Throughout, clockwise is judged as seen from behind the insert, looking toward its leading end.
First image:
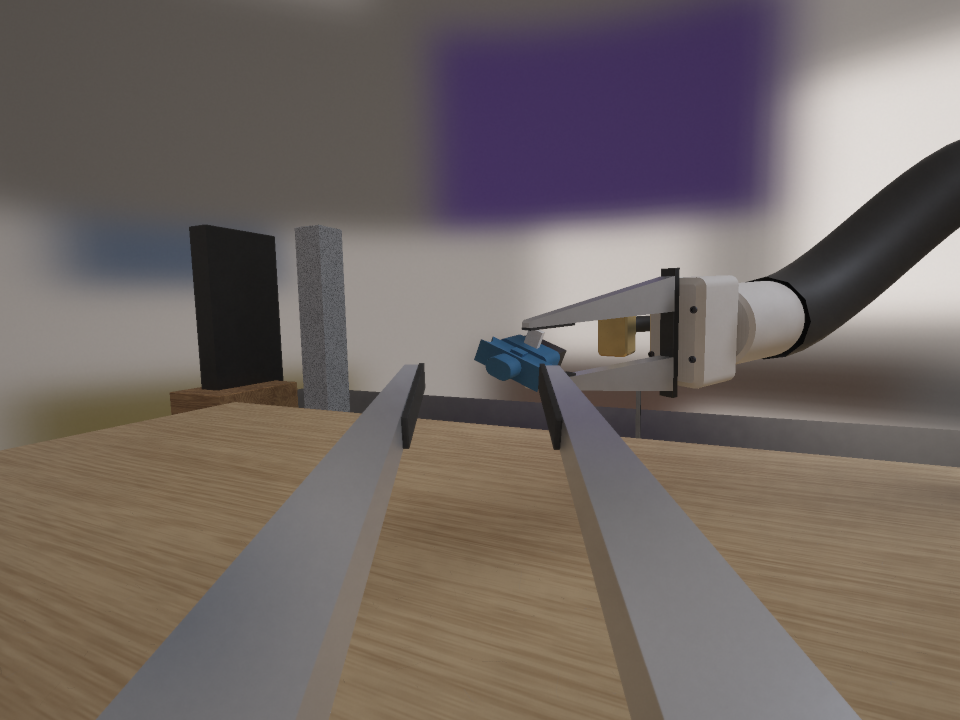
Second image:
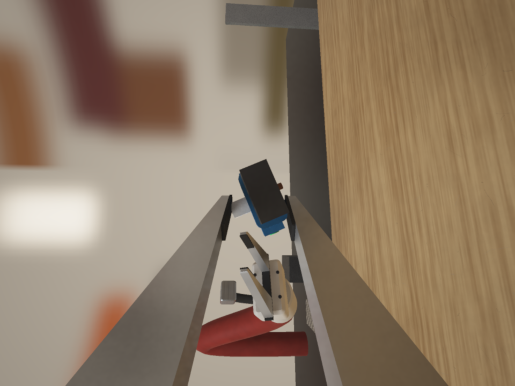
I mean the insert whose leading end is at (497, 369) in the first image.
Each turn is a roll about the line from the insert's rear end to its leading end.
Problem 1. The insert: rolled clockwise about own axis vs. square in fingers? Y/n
no

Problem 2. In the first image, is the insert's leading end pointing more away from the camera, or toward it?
toward

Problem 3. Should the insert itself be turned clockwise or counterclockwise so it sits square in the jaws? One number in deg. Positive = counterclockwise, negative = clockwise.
-23
